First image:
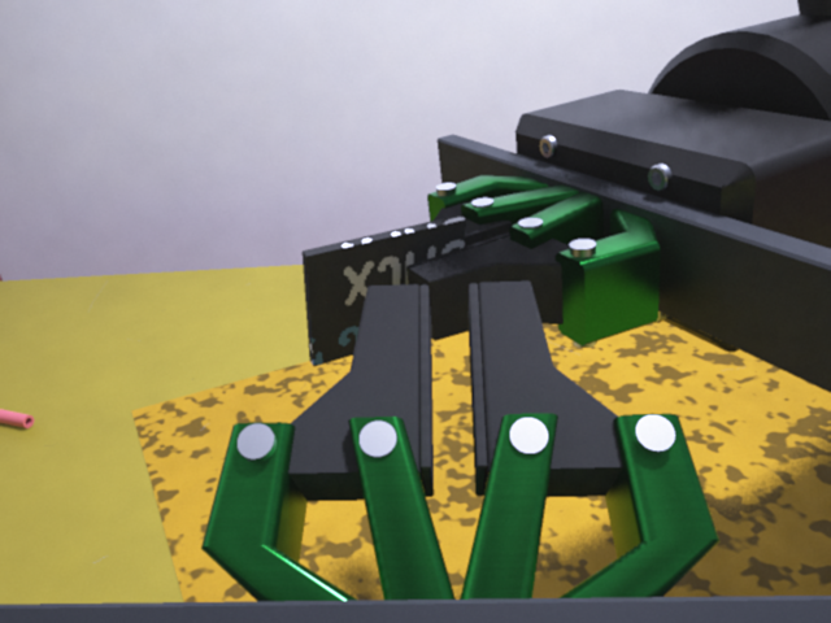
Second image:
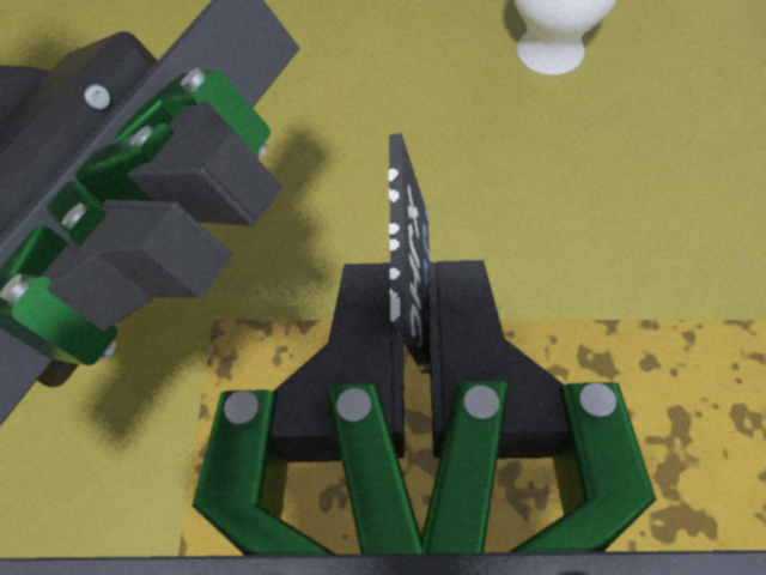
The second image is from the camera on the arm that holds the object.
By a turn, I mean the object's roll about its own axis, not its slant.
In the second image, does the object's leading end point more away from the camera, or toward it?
away
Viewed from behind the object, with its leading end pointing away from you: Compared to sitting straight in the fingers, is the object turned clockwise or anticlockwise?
anticlockwise
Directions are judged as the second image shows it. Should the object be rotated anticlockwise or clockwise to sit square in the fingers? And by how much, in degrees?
clockwise, 10.2 degrees
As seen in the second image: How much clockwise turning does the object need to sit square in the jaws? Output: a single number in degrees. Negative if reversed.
+10.2
